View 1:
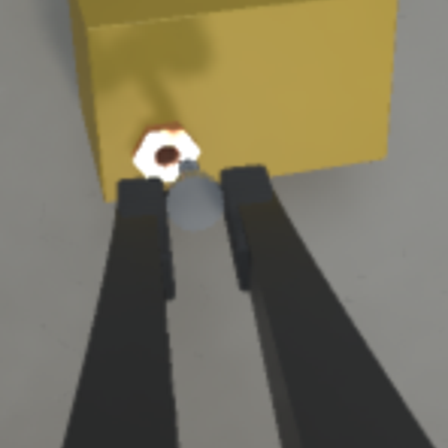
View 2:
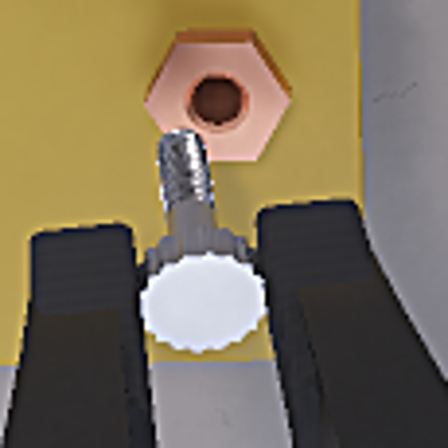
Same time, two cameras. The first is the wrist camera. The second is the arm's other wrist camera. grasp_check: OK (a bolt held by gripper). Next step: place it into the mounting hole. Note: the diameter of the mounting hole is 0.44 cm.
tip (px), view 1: (188, 167)
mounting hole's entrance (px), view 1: (166, 156)
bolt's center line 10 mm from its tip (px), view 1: (191, 186)
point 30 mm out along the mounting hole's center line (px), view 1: (203, 254)
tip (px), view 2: (181, 146)
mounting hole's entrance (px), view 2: (217, 103)
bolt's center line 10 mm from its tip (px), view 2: (192, 227)
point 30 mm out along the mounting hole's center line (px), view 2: (198, 269)
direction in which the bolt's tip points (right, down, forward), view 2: [-0.10, -0.62, 0.78]
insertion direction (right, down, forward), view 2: [0.04, -0.41, 0.91]
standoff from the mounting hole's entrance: 6.3 mm
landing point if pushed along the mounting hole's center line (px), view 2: (185, 115)
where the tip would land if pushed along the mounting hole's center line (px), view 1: (181, 149)

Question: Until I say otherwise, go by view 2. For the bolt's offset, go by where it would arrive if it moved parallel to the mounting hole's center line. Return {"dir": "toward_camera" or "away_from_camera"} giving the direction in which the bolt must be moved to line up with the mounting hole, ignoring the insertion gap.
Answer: {"dir": "toward_camera"}

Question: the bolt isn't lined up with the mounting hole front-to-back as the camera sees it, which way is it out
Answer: back, away from the camera

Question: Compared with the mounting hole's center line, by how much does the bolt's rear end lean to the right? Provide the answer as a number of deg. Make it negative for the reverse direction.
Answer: +10

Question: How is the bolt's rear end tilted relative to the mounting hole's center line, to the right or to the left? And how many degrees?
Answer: 10° right

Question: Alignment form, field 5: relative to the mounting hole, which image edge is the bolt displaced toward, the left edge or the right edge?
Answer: Left edge

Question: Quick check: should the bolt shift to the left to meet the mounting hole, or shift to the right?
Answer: It should shift to the right.

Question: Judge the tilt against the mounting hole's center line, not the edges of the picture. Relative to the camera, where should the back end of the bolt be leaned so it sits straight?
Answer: Toward the camera

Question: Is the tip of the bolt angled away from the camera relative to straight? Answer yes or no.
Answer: no
